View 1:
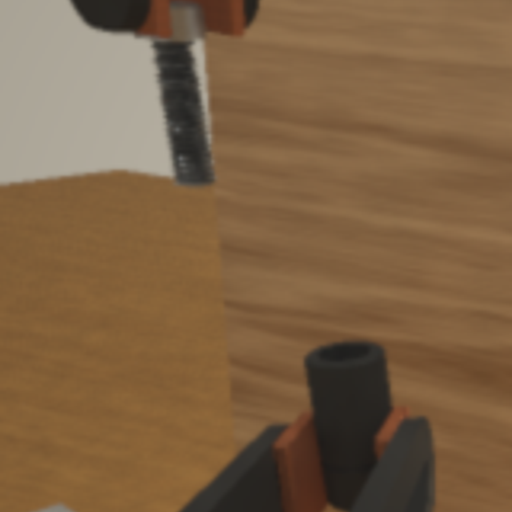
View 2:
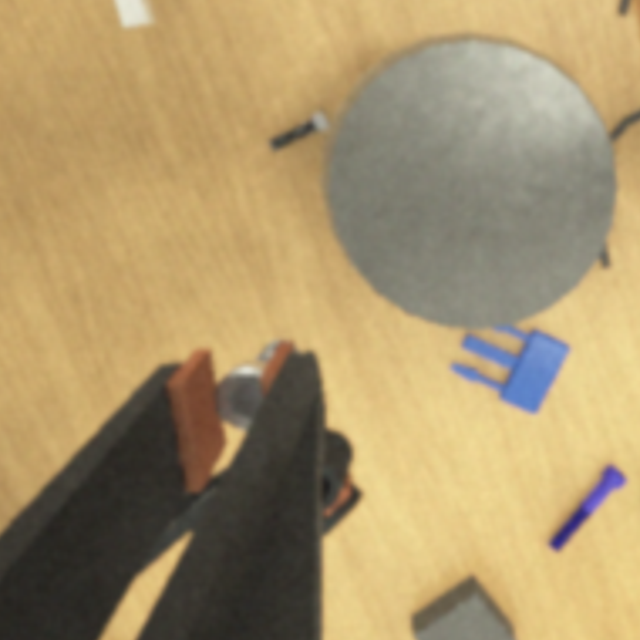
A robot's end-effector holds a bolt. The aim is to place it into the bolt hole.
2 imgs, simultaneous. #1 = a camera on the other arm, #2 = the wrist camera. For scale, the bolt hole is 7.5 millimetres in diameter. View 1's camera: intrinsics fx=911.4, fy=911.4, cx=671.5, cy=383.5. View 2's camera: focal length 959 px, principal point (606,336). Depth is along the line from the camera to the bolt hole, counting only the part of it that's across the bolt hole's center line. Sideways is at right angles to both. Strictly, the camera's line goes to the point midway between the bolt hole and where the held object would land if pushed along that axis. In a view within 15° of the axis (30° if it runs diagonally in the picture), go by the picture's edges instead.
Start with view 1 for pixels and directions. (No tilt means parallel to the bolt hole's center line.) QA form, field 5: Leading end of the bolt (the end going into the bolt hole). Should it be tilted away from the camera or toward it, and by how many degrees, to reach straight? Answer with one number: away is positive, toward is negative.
-3°
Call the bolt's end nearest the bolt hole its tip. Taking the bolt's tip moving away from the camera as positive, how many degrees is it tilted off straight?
3°
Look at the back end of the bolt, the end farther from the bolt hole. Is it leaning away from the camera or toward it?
Toward it
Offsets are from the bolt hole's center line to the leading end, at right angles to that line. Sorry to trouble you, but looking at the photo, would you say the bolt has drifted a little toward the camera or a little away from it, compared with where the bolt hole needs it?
away
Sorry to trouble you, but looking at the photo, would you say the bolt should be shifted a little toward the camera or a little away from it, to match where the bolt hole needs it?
toward
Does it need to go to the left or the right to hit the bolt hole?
right
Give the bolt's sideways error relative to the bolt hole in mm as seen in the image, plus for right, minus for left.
-16.0 mm
